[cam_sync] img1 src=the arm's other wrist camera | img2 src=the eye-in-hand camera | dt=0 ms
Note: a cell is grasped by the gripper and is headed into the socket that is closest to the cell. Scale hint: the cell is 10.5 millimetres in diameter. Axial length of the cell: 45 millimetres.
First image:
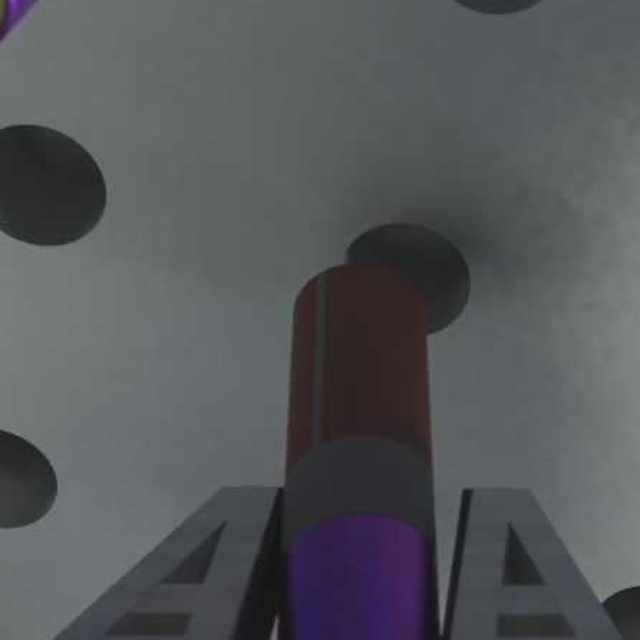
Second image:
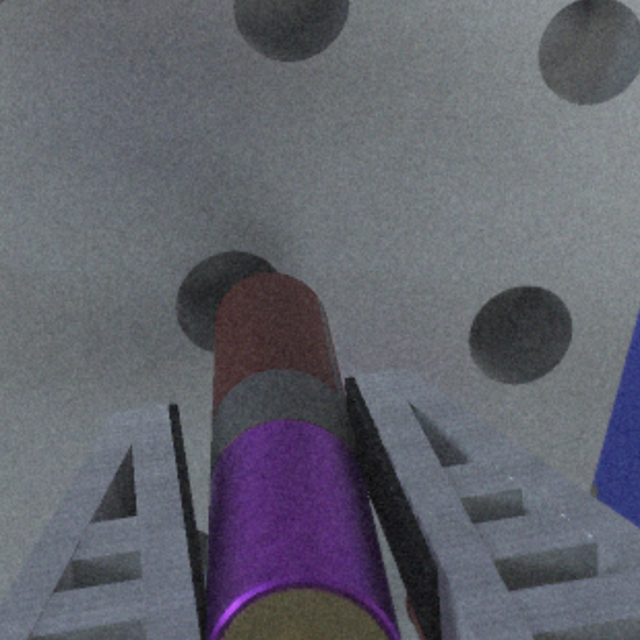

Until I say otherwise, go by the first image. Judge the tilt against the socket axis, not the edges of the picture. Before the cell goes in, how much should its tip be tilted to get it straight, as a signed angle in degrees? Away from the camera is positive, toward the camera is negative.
+6°
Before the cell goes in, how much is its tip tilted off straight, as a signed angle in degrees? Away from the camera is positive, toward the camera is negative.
-6°
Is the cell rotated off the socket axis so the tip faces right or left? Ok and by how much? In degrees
left, 10°
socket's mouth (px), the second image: (231, 303)
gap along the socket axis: 5.0 mm
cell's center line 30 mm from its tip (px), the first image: (359, 595)
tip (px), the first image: (359, 311)
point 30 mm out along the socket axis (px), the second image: (298, 527)
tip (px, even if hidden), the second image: (271, 326)
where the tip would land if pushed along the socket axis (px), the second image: (261, 298)
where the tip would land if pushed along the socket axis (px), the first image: (369, 280)
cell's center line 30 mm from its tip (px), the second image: (290, 517)
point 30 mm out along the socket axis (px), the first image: (347, 500)
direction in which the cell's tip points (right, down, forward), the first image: [-0.14, -0.60, 0.79]
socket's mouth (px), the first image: (404, 281)
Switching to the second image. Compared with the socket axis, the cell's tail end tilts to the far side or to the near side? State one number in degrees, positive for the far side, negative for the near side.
-10
